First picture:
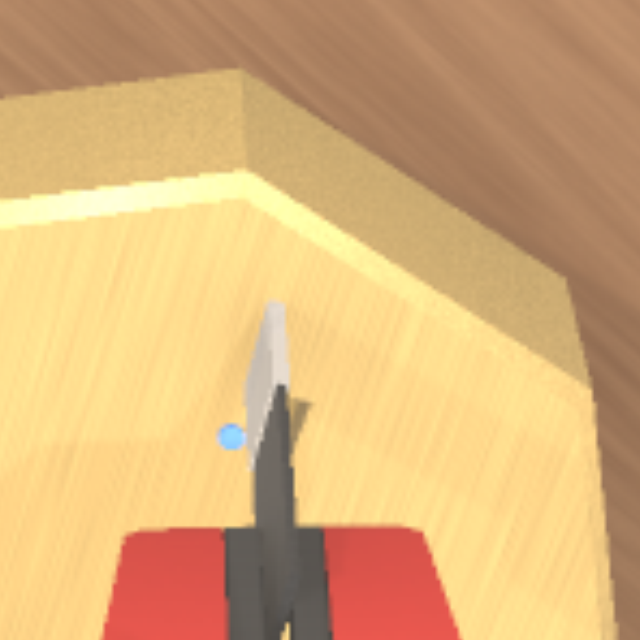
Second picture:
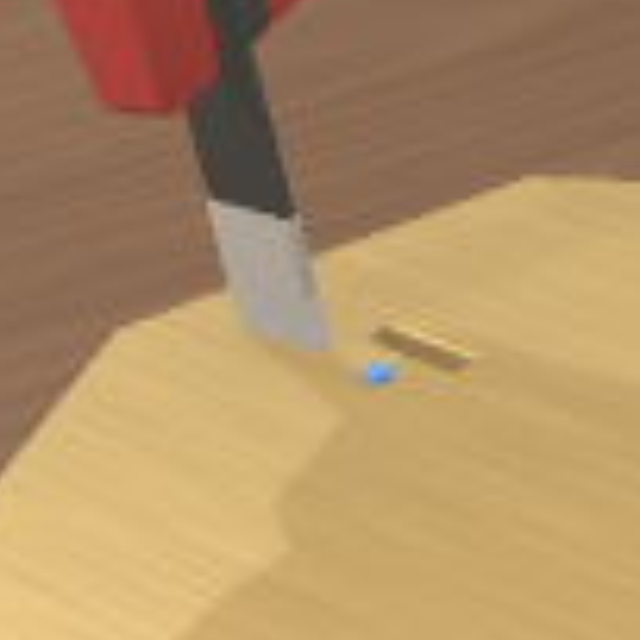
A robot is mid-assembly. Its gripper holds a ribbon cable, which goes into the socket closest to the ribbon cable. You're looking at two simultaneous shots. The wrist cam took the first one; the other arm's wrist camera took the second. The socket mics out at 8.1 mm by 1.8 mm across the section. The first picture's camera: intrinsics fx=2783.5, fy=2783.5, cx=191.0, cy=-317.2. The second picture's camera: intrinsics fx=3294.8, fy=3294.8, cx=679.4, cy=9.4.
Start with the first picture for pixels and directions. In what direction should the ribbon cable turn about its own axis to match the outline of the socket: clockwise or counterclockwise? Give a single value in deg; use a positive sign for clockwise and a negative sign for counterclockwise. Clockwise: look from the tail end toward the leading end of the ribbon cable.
2
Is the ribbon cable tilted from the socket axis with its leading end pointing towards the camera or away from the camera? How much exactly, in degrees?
away, 2°
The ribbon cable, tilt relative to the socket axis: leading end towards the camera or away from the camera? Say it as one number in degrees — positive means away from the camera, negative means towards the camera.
2
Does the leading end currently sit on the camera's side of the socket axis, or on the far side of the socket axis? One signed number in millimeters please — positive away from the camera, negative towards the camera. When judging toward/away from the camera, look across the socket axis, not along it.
-9.4
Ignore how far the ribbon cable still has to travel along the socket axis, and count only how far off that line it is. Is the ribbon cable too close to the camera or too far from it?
Too close
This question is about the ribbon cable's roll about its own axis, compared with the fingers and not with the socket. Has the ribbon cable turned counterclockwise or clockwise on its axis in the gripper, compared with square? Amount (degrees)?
clockwise, 13°
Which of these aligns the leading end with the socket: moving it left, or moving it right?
right
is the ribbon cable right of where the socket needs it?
no
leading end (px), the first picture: x=264, y=344
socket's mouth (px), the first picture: x=284, y=445
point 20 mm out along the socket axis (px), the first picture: x=298, y=639
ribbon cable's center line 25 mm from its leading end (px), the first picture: x=278, y=571
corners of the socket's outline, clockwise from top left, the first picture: x=286, y=399, x=311, y=404, x=281, y=490, x=257, y=486
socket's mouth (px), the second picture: x=420, y=346
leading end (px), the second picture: x=285, y=336
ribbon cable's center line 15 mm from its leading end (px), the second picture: x=234, y=140
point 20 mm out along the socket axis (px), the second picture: x=366, y=78
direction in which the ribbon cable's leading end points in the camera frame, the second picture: [0.17, 0.88, 0.44]
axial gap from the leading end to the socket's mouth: 0.3 mm
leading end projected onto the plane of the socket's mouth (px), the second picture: x=286, y=340
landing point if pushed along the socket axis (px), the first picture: x=263, y=341
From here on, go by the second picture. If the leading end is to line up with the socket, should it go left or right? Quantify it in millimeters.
right, 8.4 mm
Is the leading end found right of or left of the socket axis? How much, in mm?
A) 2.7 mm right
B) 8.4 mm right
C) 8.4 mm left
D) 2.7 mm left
C
